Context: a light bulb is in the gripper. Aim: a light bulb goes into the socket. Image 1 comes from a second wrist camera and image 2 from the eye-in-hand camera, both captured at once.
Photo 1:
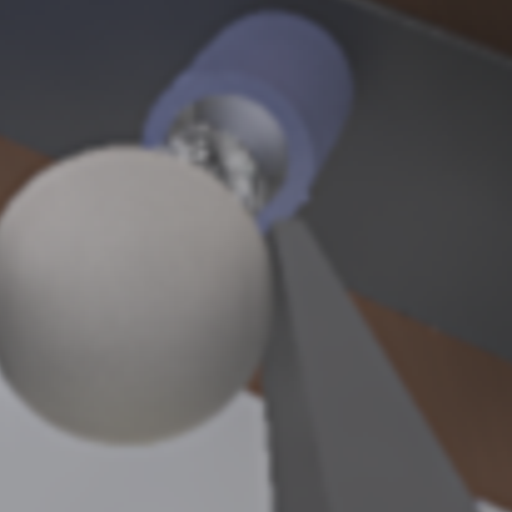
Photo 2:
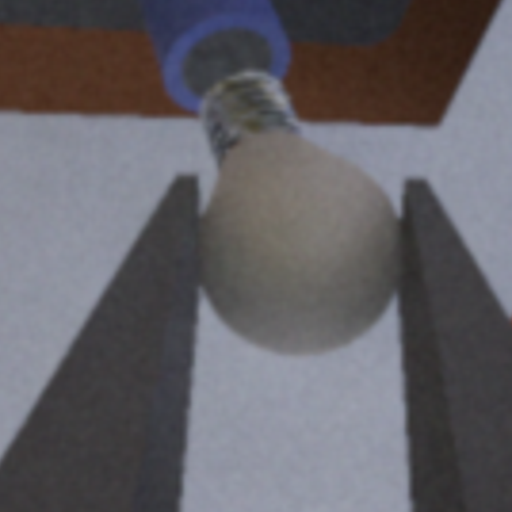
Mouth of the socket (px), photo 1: x=226, y=156
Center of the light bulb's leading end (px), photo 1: x=207, y=182
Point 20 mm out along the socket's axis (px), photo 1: x=182, y=217
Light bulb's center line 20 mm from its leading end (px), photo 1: x=158, y=251
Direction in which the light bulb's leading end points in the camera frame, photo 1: [0.31, -0.34, 0.89]
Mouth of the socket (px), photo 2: x=227, y=65
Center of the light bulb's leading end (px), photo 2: x=241, y=103
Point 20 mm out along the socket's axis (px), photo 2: x=260, y=151
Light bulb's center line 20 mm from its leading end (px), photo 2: x=277, y=195
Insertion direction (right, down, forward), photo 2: [-0.28, -0.68, 0.68]
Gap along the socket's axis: 9 mm
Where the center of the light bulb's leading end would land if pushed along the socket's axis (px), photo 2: x=227, y=65
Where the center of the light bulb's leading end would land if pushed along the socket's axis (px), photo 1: x=226, y=155
